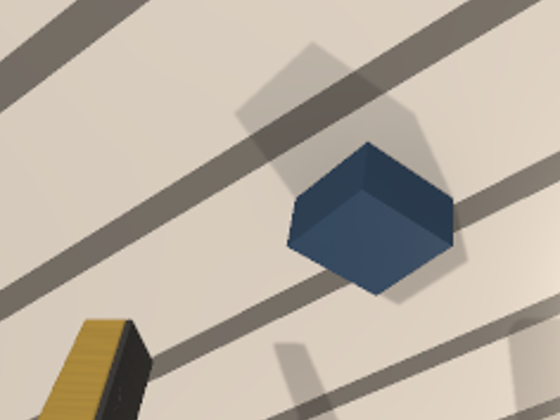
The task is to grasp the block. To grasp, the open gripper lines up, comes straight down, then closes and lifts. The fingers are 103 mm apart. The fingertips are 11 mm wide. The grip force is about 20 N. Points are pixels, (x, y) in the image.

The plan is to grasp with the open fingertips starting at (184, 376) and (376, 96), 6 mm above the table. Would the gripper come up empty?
Yes
